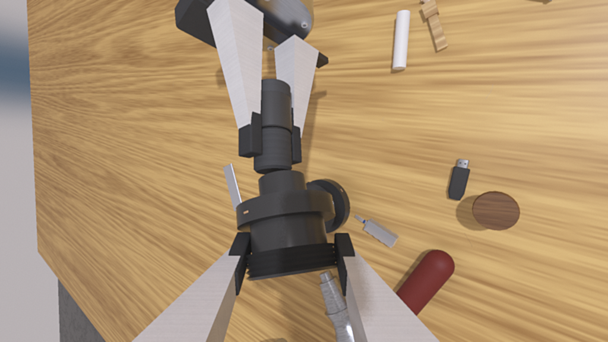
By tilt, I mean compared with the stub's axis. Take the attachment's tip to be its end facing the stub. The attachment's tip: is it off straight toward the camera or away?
Away, by 8°.
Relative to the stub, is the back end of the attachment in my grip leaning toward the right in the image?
Yes
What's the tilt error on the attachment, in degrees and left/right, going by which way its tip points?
5° left
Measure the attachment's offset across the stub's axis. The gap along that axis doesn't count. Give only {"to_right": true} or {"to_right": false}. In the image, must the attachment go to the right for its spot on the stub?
{"to_right": false}
